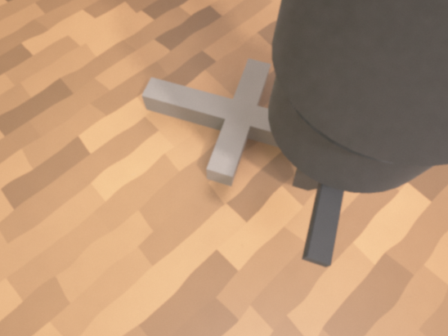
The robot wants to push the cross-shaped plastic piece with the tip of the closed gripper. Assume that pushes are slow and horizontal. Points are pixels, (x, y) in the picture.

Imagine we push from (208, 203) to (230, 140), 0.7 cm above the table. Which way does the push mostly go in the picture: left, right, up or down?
up

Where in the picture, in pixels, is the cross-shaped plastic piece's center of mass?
(240, 119)

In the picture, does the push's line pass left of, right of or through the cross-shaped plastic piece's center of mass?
Through it

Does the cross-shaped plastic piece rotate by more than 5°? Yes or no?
No
